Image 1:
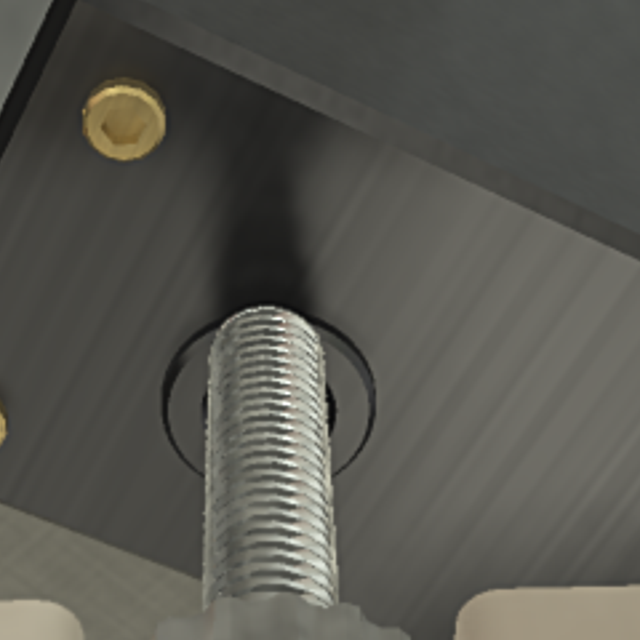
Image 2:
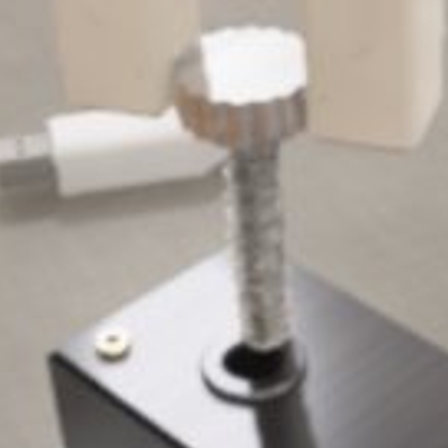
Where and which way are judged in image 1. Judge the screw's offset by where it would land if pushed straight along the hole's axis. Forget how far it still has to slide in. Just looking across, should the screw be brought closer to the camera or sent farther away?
farther away
